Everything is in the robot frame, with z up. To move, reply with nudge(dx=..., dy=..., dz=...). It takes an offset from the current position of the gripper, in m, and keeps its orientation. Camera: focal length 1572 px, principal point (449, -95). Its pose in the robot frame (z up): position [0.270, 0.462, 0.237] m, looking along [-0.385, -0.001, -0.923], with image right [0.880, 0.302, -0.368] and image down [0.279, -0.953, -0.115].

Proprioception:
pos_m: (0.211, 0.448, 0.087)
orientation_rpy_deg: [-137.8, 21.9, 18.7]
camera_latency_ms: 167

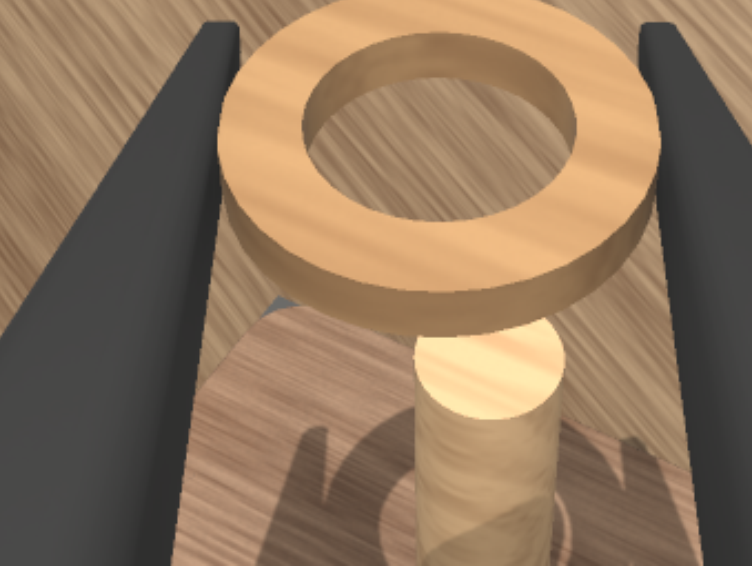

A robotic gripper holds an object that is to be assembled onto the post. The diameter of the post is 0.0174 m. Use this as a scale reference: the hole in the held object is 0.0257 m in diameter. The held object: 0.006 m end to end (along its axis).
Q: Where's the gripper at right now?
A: (0.211, 0.448, 0.087)

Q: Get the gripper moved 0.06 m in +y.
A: nudge(dx=0.000, dy=0.060, dz=0.000)

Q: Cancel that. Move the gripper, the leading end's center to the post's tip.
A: nudge(dx=0.000, dy=-0.024, dz=-0.034)

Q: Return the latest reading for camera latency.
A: 167 ms
